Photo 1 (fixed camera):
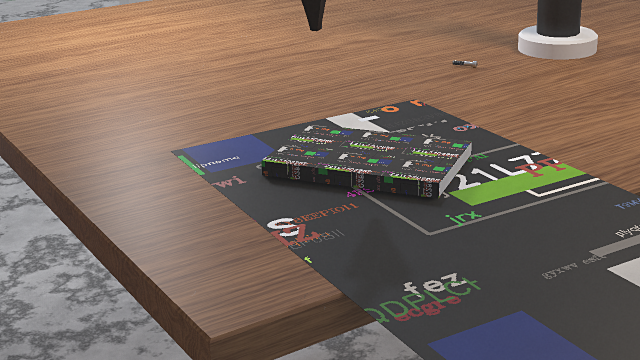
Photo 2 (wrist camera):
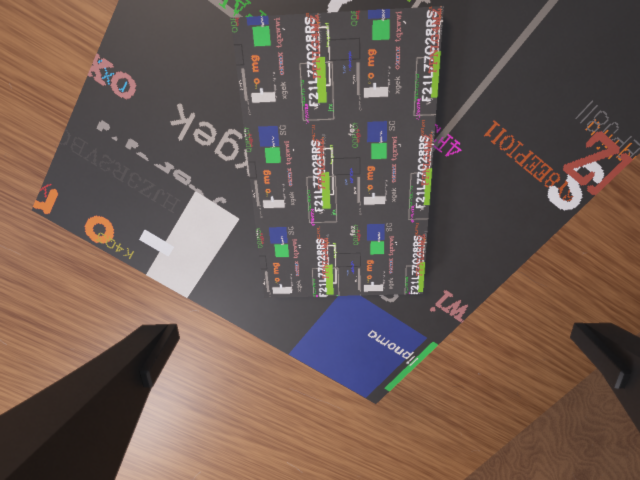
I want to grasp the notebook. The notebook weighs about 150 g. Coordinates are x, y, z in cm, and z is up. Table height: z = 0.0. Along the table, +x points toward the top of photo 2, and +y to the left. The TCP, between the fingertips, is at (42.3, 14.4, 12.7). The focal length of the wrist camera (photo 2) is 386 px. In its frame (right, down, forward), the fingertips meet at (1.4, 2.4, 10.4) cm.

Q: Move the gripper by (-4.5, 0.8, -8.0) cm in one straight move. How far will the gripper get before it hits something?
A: All the way
